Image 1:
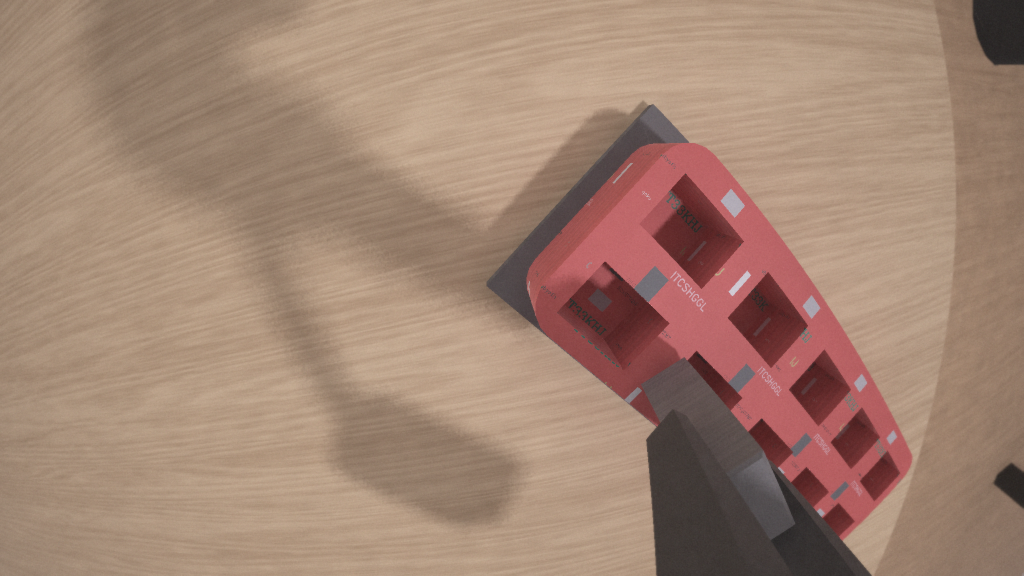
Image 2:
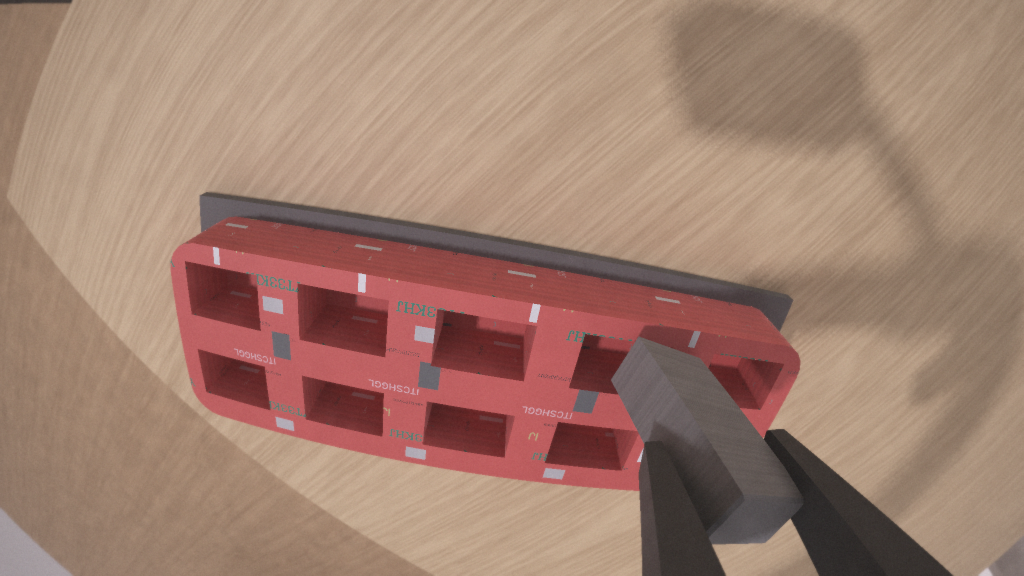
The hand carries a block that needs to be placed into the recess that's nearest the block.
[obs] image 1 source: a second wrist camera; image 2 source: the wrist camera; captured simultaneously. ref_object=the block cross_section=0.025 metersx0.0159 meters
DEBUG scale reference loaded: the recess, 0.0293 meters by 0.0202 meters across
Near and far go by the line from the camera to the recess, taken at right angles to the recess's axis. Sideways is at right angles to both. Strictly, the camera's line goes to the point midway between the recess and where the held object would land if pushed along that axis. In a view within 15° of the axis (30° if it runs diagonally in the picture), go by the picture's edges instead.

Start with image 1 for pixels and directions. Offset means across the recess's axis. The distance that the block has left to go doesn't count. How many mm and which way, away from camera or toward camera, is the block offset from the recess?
8.1 mm toward the camera.

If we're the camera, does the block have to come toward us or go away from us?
away from us

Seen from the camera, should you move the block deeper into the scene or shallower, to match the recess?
Deeper

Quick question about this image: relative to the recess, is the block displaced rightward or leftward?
It's displaced leftward.

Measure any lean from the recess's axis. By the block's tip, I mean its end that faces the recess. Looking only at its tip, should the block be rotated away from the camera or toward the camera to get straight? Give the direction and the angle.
Toward the camera, 9°

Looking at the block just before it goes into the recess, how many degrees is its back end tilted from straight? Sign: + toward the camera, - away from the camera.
+9°

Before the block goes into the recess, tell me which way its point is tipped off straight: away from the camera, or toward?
Away

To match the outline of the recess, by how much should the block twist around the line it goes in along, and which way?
Anticlockwise, 15°.

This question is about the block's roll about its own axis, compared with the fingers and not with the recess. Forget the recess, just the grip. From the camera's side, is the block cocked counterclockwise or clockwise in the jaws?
clockwise
